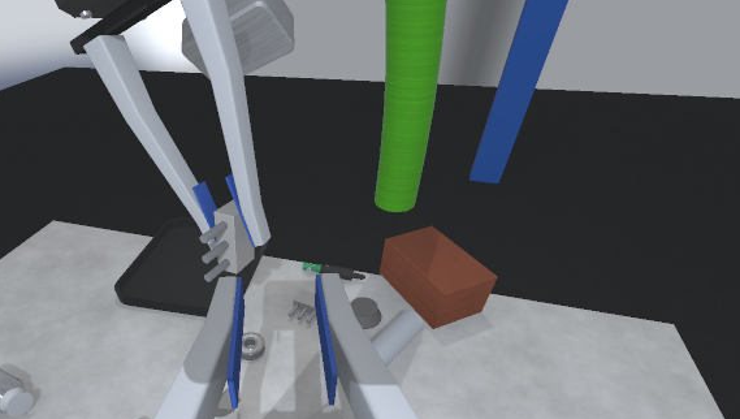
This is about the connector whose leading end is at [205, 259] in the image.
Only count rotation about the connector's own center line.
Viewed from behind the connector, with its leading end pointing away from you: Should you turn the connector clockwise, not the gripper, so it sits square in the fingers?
Yes
